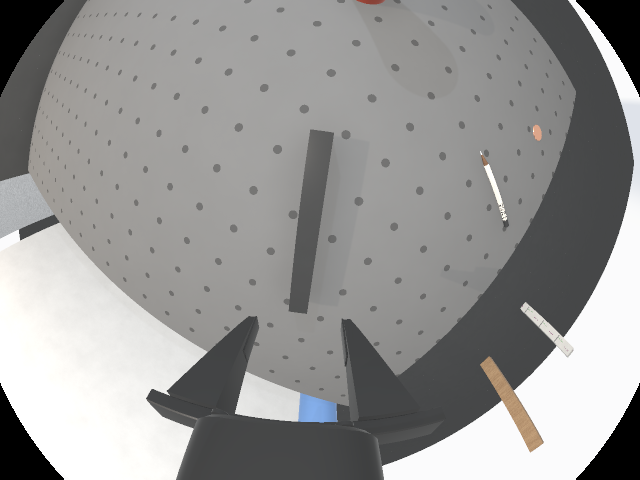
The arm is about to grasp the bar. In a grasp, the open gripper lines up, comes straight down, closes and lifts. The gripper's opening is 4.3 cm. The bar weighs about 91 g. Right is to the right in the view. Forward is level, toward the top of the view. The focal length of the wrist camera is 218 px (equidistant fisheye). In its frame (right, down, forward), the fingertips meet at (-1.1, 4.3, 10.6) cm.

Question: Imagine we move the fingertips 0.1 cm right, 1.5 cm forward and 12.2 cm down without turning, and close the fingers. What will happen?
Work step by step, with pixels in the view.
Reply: Open fingertips: (288, 227) and (331, 227)
Their height above the table: 0.6 cm
Way in: clear.
The fingers overlap it by 2.2 cm from their tips.
Width at the pads: 2.0 cm
Once gripped, the pads press on it about 5° from head-on.
Weight: about 91 g
Center of mass: (308, 228), 0.1 cm horizontally from the middle of where it's gripped
The pads can hold that.
Answer: It's held firmly, and lifts cleanly.

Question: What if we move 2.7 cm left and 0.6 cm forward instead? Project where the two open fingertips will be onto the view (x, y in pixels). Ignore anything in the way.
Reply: (209, 309) and (286, 315)
